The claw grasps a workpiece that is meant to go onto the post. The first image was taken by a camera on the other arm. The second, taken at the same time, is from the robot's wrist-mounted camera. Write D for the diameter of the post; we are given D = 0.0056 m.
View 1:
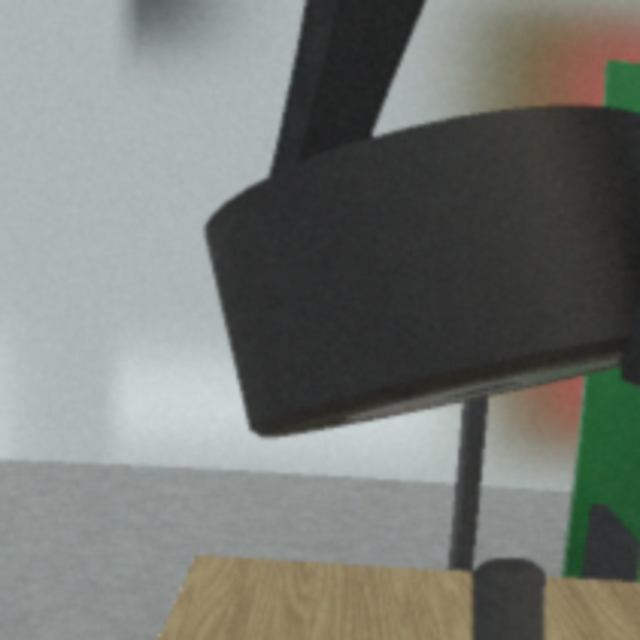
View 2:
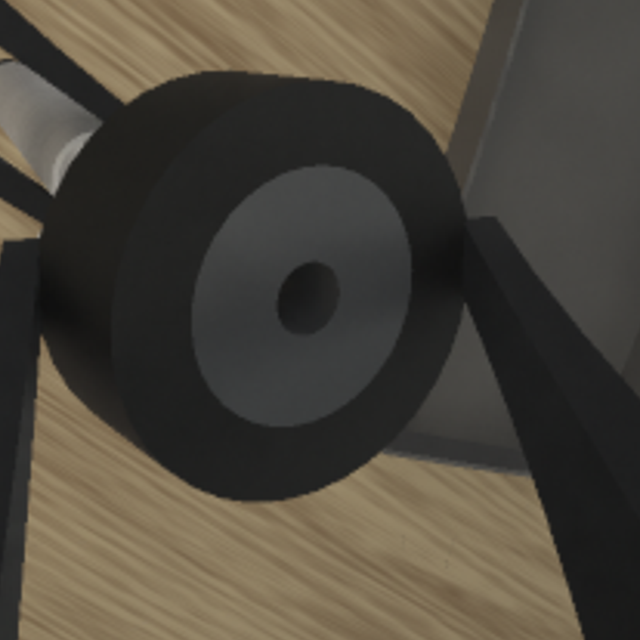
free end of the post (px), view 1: (508, 564)
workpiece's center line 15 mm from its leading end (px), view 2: (301, 296)

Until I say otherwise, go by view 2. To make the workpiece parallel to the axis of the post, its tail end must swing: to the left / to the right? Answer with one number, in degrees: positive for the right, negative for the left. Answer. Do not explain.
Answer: -14
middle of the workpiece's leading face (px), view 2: (210, 260)
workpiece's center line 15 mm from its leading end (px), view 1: (436, 200)
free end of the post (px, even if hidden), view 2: (142, 220)
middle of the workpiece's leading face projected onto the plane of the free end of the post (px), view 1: (486, 554)
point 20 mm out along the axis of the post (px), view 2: (195, 271)

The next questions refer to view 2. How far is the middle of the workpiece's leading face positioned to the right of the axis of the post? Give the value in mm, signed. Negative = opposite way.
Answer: 4

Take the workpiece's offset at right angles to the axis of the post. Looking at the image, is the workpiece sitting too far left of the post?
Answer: No

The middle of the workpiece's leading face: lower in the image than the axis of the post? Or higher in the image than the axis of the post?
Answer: lower

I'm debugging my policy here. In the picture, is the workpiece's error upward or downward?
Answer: Downward
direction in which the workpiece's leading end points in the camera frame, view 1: [0.22, 0.97, 0.09]
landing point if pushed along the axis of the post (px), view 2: (175, 229)
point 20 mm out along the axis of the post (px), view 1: (501, 294)
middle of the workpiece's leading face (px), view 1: (482, 390)

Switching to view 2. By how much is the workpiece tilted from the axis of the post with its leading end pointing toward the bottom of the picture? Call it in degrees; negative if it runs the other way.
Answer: 2

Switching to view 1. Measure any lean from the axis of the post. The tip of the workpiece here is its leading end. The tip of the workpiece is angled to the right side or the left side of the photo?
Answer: It is angled to the right side.

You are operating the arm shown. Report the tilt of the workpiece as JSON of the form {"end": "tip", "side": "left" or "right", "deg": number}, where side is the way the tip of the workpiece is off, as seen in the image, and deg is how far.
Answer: {"end": "tip", "side": "right", "deg": 11}
